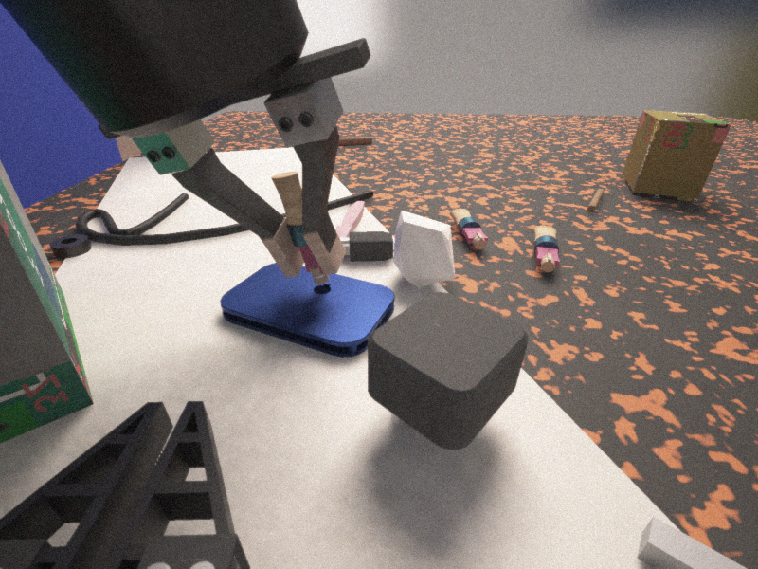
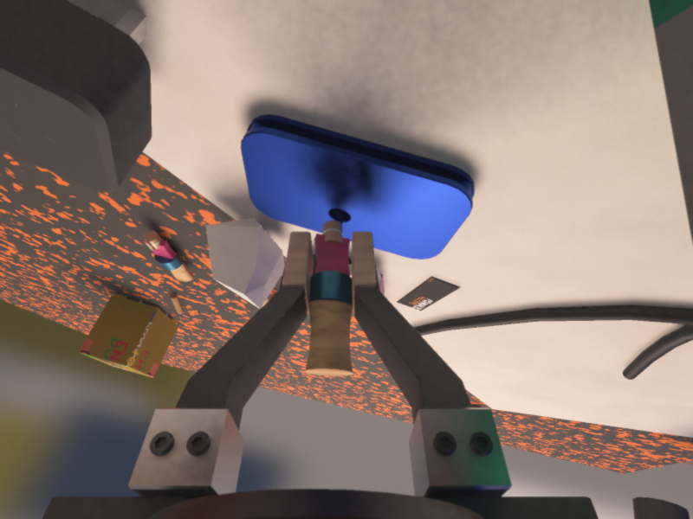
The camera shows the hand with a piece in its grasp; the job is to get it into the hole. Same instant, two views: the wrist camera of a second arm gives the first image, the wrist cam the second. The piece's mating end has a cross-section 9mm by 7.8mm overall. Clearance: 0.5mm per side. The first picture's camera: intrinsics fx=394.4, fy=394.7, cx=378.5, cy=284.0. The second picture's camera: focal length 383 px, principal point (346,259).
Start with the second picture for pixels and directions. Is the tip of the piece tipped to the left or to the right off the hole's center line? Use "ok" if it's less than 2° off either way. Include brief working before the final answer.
Tip at (332,225)
50 mm back along its center line: (329,352)
If it were straight, that would be at (292,349)
The difference has a component of 36.6 px to the right
At about 3.04 px/mm, that's 36.6 / 3.04 = 12.0 mm
Its back end leans asin(12.0 / 50) = 14° that way, so its tip points to the left
Final answer: left
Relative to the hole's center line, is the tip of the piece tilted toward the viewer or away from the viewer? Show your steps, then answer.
If it were straight, the piece would be seen about 59° from end-on
It's seen about 55° from end-on
Its back end leans 59 - 55 = 4° toward the viewer, so its tip points away from the viewer
Final answer: away
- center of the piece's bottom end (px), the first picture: (322,281)
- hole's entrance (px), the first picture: (322,289)
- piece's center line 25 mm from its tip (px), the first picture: (306,237)
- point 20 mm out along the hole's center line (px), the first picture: (319,256)
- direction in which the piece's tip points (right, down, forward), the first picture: [0.24, 0.85, 0.47]
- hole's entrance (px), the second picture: (339,215)
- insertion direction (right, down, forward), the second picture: [0.25, -0.86, 0.45]
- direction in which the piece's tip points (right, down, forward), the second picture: [0.00, -0.87, 0.49]
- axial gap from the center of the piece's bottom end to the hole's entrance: 6.3 mm
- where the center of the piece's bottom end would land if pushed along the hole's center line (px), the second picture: (336,212)
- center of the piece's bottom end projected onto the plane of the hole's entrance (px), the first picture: (322,291)
